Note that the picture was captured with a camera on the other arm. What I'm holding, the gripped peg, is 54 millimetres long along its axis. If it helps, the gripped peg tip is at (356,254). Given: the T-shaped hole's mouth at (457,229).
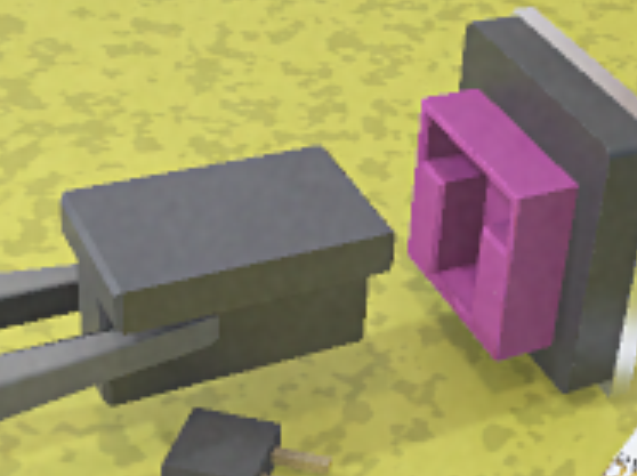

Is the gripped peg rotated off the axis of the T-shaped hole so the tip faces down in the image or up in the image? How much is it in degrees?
0°
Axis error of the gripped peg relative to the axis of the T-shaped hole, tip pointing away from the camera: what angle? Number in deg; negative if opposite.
0
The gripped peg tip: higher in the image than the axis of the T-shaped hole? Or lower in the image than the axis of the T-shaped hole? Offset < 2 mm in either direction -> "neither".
neither
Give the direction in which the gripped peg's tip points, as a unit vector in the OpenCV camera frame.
[0.81, -0.19, 0.55]
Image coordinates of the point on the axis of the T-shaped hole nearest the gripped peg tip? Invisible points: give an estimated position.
(356,252)
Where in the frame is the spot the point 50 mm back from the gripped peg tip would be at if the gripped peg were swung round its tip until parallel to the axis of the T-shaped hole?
(110,310)
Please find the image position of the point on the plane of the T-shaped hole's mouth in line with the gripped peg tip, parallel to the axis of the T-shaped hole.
(457,230)
